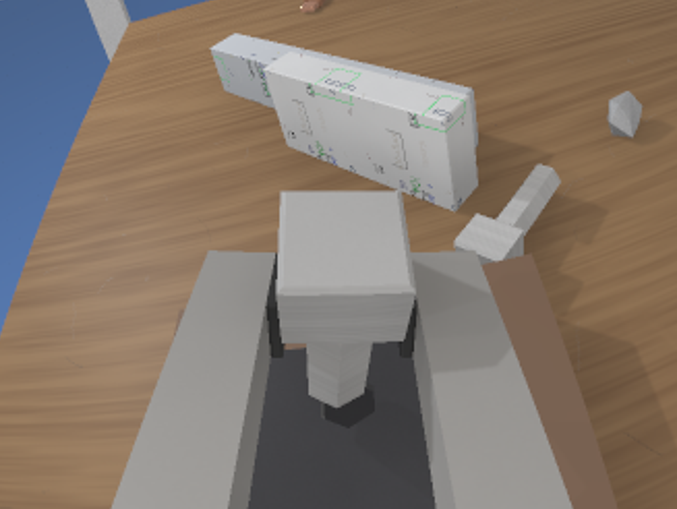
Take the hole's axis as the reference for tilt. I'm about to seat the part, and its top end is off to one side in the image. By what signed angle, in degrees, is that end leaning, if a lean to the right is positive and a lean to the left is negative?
10°
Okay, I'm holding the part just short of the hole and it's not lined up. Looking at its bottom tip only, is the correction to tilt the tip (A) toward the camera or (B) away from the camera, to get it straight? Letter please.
A
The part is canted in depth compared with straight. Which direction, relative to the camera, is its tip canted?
Away from the camera
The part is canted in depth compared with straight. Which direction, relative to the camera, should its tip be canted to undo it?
Toward the camera
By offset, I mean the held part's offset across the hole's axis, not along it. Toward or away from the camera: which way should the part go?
Toward the camera
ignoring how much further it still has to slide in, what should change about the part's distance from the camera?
make it closer
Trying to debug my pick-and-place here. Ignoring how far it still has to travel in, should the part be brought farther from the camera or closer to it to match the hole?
Closer
